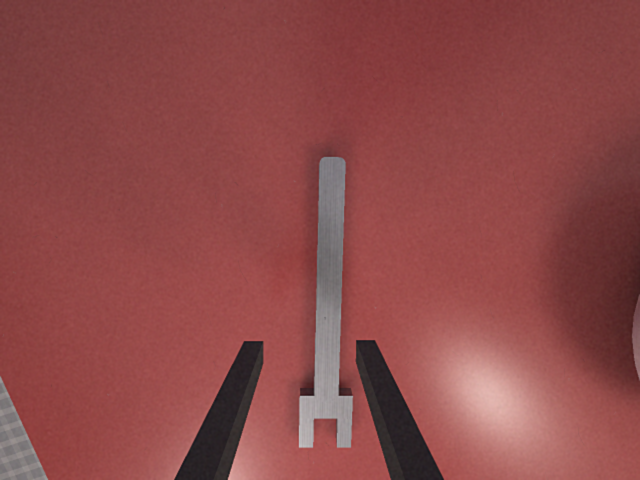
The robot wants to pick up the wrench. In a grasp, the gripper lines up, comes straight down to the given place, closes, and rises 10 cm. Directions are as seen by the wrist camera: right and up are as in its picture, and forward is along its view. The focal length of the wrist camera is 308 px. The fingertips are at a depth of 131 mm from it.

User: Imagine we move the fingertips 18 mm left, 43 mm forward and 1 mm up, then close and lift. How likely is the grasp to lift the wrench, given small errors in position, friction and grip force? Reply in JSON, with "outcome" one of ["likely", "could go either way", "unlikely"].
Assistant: {"outcome": "unlikely"}
